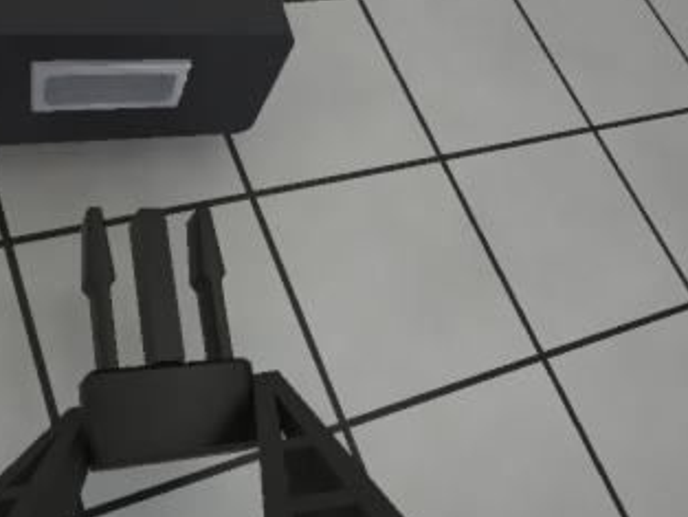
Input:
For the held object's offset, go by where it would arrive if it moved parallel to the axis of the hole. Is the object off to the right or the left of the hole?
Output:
It's off to the right.
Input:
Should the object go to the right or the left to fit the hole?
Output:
It should go to the left.
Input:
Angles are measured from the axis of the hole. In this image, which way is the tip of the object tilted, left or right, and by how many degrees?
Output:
Right, 4 degrees
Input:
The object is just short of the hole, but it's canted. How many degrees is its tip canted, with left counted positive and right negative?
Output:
-4°
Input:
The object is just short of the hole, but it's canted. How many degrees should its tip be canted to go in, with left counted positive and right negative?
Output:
+4°
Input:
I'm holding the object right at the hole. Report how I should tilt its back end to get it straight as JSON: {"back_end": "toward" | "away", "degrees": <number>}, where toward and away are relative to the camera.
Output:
{"back_end": "toward", "degrees": 3}
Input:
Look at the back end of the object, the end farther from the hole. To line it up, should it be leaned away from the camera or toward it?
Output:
Toward it
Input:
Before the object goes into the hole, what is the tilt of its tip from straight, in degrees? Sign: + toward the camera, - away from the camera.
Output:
+3°
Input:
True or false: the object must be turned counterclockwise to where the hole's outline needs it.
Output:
True
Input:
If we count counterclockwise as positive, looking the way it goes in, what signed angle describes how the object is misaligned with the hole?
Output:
-3°
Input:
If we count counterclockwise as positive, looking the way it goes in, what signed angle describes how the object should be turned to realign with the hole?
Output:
3°
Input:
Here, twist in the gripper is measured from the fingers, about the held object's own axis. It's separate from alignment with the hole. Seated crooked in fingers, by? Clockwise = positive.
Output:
+26°
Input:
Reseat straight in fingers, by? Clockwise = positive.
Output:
-26°
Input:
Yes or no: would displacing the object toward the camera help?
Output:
No
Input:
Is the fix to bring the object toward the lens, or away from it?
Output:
Away from the lens, 2 mm.
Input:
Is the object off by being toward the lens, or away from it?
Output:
Toward the lens, 2 mm.
